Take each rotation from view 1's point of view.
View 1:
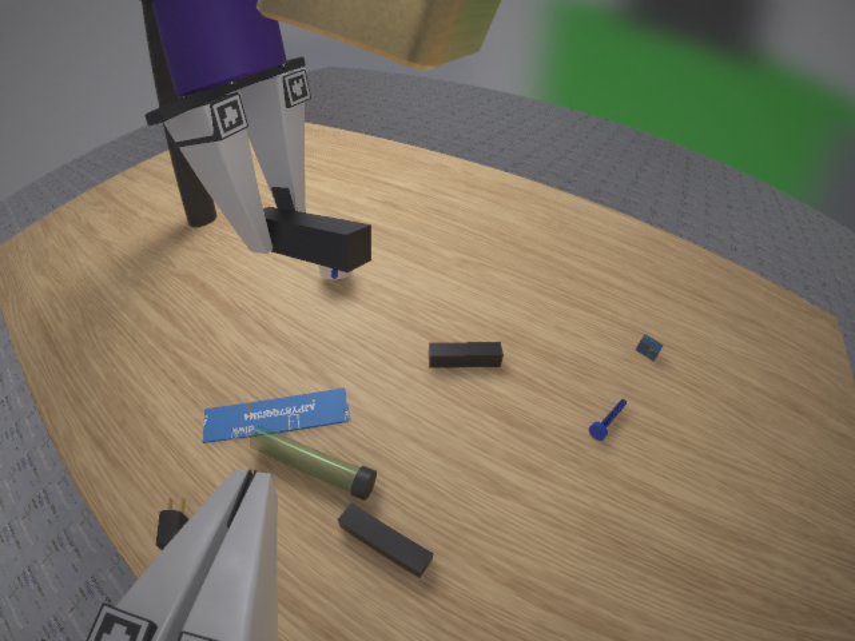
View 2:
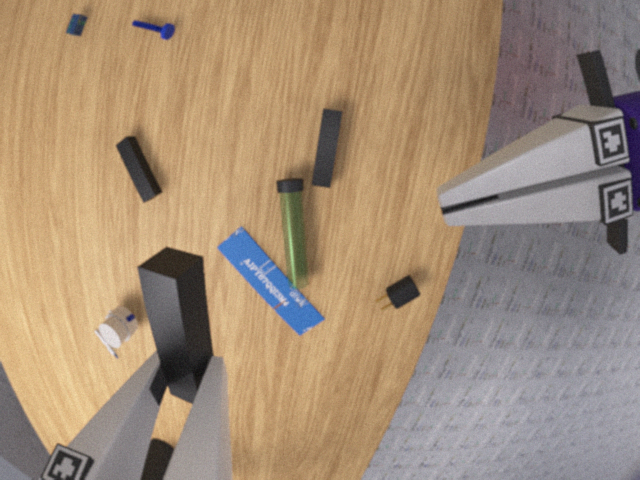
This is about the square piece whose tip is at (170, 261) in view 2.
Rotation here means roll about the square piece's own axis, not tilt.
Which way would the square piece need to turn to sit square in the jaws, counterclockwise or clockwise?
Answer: counterclockwise

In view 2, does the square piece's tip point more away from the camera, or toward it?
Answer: toward

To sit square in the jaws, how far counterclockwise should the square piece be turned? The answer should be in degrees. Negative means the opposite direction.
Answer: 14
